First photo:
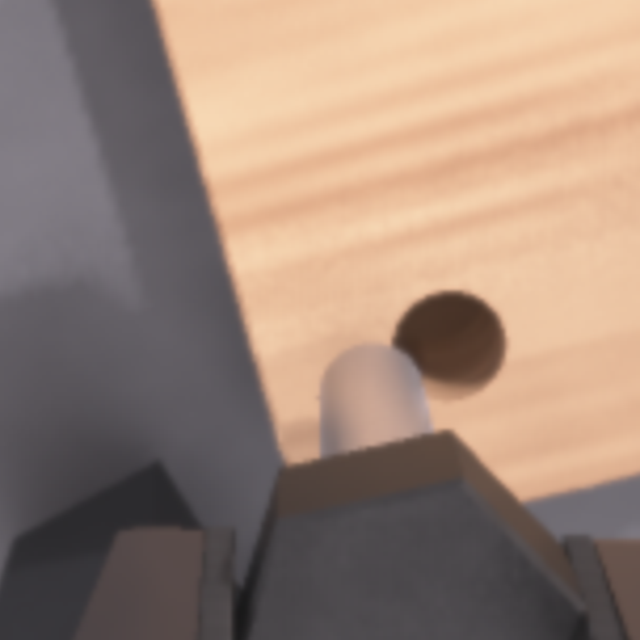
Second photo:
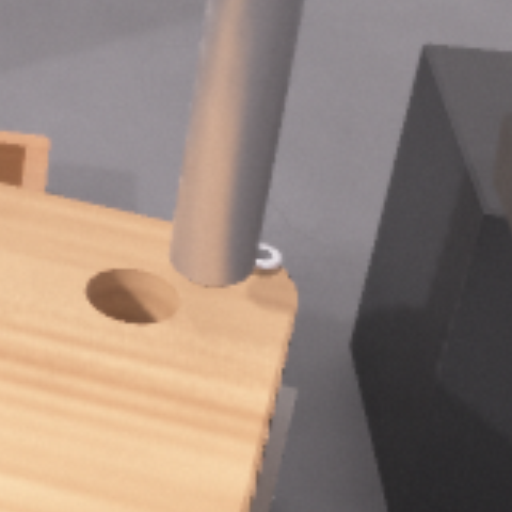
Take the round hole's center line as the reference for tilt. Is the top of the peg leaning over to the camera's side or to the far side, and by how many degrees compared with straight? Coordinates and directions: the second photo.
To the camera's side, 4 degrees.

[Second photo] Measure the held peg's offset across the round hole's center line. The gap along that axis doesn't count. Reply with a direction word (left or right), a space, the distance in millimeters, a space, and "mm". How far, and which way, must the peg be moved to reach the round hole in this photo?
left 8.1 mm

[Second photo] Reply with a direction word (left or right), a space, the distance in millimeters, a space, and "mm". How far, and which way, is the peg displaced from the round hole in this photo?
right 8.1 mm
